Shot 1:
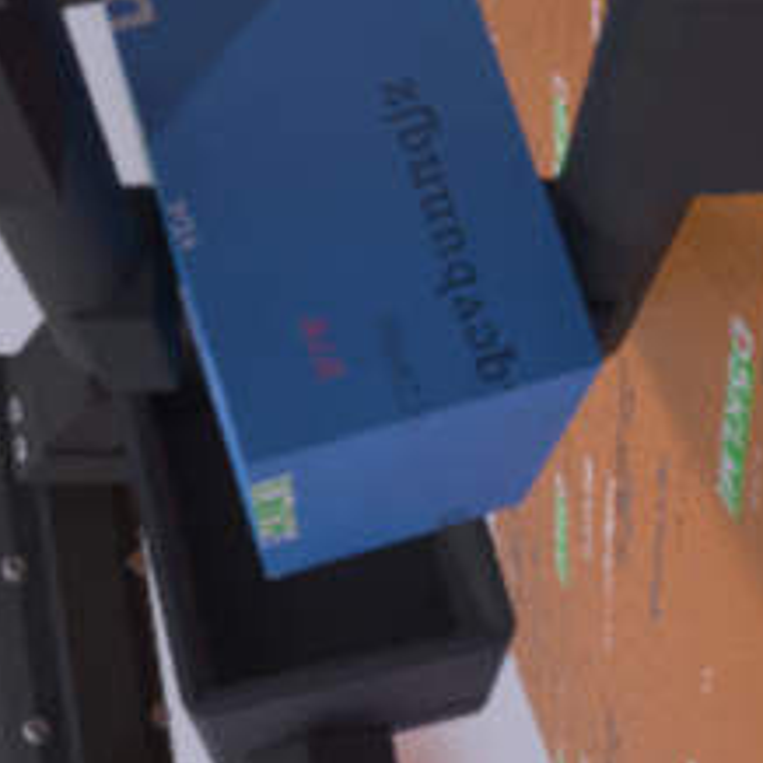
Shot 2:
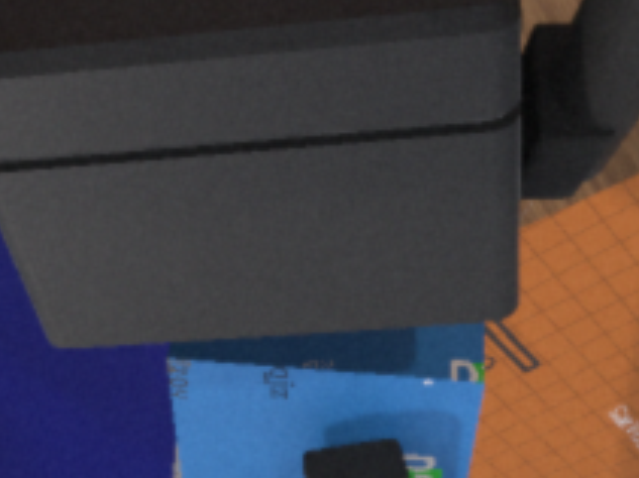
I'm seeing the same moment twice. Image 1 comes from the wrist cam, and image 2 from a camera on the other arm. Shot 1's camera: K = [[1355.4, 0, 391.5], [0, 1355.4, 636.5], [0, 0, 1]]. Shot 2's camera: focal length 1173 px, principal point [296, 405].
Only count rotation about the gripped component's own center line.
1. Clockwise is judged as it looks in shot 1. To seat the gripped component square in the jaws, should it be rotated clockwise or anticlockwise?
clockwise
